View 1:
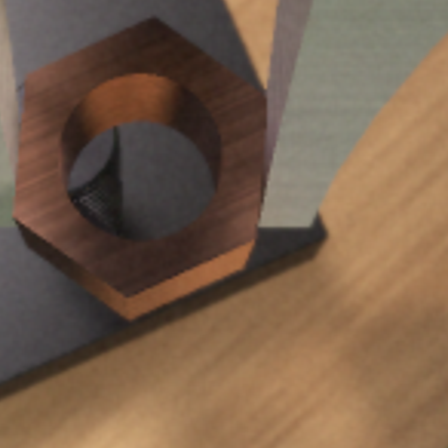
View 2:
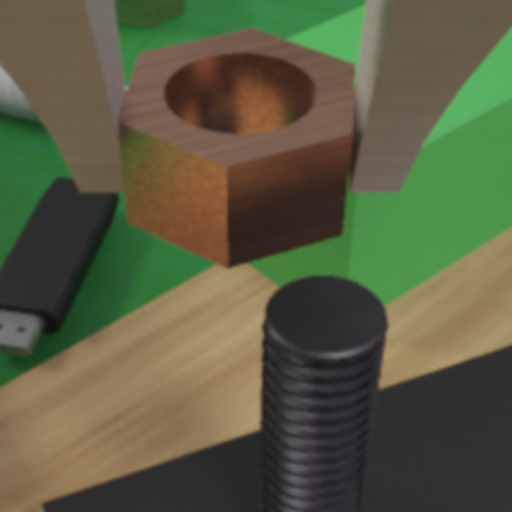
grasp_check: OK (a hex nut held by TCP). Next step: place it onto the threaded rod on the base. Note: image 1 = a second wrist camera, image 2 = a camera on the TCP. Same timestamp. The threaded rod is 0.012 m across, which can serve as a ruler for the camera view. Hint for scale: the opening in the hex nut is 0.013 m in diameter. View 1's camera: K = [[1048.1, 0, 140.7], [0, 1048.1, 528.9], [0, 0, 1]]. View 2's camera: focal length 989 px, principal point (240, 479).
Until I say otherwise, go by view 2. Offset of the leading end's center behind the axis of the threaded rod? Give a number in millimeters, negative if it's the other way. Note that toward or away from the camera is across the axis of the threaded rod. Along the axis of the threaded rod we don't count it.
7.5
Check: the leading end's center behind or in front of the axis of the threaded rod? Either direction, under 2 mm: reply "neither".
Behind
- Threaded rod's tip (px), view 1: (57, 133)
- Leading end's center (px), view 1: (140, 195)
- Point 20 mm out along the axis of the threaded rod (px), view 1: (36, 40)
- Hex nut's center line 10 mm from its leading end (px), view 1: (140, 158)
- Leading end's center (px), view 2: (240, 194)
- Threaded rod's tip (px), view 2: (325, 312)
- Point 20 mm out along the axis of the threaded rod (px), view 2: (343, 115)
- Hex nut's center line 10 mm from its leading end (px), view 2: (240, 93)
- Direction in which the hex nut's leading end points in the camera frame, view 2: [0.00, 0.63, 0.77]
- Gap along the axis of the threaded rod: 7.2 mm
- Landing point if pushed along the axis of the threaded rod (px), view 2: (240, 258)
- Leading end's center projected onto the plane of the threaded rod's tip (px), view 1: (140, 217)
